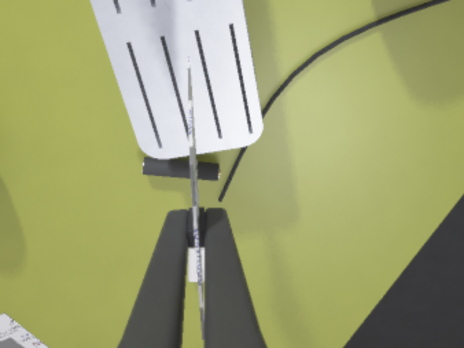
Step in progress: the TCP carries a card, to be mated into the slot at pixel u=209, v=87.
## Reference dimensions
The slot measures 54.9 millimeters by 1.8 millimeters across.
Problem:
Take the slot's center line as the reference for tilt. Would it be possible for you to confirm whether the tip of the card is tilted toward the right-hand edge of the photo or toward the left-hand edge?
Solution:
It is tilted toward the left-hand edge.

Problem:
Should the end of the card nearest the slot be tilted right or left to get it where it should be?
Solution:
right

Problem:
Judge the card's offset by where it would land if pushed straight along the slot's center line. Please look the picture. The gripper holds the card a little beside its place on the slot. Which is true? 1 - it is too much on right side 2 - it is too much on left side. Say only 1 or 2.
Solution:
2

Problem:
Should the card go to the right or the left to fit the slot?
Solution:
It should go to the right.

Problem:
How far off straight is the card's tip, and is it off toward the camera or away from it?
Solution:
10°, away from the camera

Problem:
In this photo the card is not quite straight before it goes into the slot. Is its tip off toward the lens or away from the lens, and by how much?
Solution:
Away from the lens, 10°

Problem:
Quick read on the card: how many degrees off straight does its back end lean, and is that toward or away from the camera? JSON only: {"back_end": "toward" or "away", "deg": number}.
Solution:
{"back_end": "toward", "deg": 10}

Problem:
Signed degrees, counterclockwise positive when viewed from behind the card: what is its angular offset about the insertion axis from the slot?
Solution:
-9
